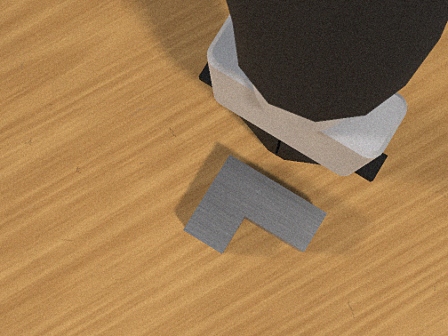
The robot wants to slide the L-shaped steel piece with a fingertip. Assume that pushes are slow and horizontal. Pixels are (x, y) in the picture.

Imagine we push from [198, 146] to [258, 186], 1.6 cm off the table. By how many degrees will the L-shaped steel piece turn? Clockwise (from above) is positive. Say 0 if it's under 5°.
25
